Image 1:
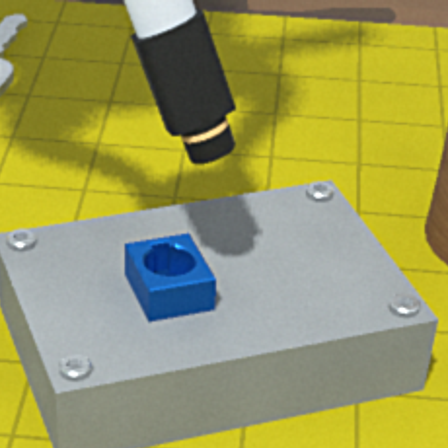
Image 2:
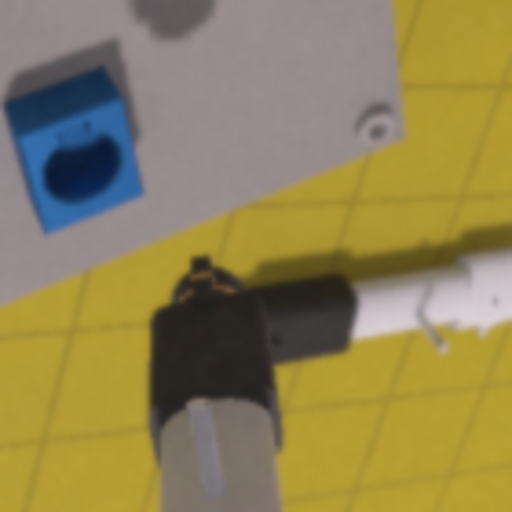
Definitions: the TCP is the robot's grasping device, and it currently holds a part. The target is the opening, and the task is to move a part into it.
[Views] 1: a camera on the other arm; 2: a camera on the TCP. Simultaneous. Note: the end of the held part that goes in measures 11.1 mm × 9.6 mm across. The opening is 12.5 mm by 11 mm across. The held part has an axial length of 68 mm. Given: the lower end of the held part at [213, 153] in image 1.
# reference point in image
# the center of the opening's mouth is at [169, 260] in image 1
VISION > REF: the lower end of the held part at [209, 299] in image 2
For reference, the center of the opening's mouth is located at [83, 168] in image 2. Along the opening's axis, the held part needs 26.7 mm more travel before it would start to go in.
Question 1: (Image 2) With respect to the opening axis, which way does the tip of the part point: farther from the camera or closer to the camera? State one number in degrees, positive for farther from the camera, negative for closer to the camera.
20
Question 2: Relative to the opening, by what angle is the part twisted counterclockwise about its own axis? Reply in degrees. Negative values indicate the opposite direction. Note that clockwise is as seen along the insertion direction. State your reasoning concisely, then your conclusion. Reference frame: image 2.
Across its tip, its midline runs from [172, 306] to [245, 292]
Matched to the opening, that would run from [172, 307] to [245, 291]
So it's rolled about 2° clockwise
=> -2
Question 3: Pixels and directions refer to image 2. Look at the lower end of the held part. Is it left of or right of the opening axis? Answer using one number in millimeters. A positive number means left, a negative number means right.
-6.0
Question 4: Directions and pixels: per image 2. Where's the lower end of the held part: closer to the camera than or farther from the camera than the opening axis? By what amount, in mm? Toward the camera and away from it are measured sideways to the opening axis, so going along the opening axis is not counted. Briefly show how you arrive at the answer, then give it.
Image 2: tip at [209, 299], opening at [83, 168]
Image 1: tip at [213, 153], opening at [169, 260]
Let g be the gap along the axis, d the offset away from image 2's camera, and s the offset to the right in image 2
s ≈ 6.0 mm
In image 2 it looks 21.4 mm out along the axis: 0.65 g + 0.76 d - 0.02 s = 21.4
In image 1 it looks 20.9 mm out along the axis: 0.82 g - 0.49 d + 0.29 s = 20.9
Solving: g = 26.7 mm, d = 5.5 mm
=> farther, 5.5 mm
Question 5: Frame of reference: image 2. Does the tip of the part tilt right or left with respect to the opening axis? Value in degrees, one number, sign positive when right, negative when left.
14
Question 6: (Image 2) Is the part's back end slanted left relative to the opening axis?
yes
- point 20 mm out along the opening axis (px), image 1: [171, 177]
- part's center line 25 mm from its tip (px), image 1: [168, 30]
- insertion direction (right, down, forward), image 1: [-0.02, 0.70, 0.71]
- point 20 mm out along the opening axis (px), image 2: [132, 262]
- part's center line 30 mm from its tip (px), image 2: [217, 454]
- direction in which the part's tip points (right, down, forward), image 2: [-0.07, -0.23, 0.97]
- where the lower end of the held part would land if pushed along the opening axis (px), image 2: [137, 173]
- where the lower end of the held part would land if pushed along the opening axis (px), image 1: [207, 266]
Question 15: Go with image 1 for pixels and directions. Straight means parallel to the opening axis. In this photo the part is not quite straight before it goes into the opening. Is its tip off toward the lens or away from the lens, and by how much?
Toward the lens, 10°
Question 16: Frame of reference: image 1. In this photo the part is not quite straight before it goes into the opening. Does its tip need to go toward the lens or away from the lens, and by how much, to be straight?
Away from the lens, 10°
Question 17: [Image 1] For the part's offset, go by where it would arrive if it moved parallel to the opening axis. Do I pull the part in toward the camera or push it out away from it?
Push it out away from the camera, 1.7 mm.
